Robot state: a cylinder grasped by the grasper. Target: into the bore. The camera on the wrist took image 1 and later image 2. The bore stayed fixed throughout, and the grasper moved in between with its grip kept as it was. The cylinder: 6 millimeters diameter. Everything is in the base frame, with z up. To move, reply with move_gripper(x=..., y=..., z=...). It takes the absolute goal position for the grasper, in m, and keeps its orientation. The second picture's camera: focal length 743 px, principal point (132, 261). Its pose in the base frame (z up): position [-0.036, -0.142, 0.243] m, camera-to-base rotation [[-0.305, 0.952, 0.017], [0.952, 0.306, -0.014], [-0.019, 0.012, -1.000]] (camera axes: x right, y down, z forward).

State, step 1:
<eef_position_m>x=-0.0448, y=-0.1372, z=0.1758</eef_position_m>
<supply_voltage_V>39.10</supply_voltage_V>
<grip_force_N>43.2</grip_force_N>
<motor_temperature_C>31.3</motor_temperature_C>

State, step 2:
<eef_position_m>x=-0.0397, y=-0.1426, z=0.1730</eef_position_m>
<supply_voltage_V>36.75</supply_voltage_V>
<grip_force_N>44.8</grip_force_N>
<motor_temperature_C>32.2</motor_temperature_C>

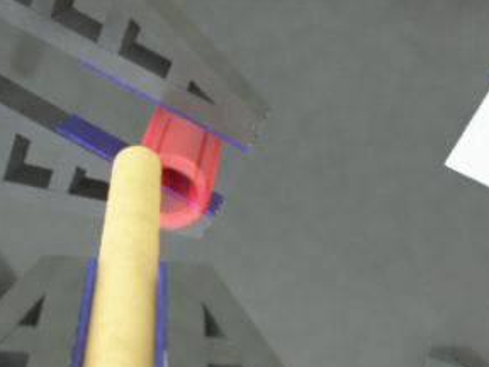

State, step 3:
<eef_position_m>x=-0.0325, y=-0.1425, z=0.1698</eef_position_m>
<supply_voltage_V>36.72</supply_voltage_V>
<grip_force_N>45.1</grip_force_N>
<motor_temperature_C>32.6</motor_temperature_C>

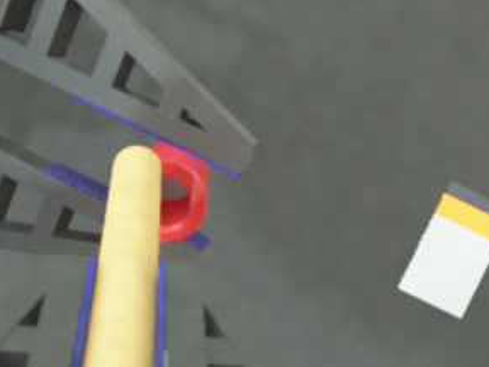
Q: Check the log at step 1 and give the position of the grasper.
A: x=-0.0448, y=-0.1372, z=0.1758

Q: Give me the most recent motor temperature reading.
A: 32.6 C
